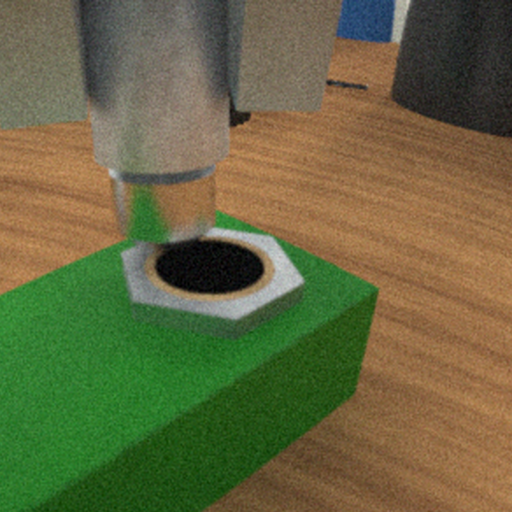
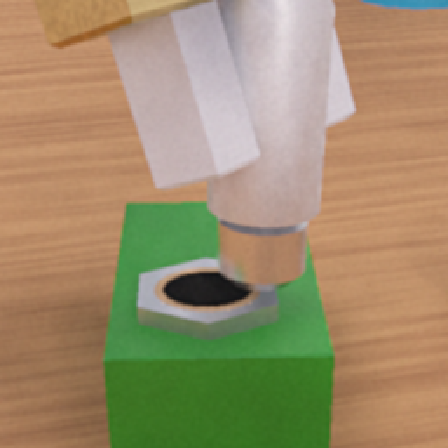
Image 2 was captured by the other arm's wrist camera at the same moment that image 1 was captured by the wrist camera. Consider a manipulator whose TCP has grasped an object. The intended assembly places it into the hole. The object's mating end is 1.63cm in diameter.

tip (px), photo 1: (165, 234)
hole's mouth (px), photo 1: (209, 265)
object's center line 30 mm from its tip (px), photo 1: (155, 49)
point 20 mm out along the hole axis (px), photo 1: (210, 141)
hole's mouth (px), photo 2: (207, 288)
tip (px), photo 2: (260, 277)
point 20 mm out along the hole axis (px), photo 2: (205, 184)
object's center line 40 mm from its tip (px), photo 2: (270, 56)
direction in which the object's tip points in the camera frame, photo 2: [-0.03, 0.82, 0.57]
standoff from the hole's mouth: 1.8 mm
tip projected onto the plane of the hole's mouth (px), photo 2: (260, 286)
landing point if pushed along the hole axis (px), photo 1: (166, 244)
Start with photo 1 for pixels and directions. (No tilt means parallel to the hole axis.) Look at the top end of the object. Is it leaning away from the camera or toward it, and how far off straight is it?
Away from the camera, 2 degrees
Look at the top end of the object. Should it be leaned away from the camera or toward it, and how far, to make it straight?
Toward the camera, 2 degrees
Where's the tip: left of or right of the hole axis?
left
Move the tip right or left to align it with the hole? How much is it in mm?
right, 6.9 mm
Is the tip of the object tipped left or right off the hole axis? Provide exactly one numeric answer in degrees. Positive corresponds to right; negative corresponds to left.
1
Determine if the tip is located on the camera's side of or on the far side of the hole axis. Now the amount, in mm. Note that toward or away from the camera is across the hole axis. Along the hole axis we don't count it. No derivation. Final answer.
far side, 7.1 mm
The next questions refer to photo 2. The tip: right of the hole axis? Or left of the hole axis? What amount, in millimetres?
right, 9.8 mm
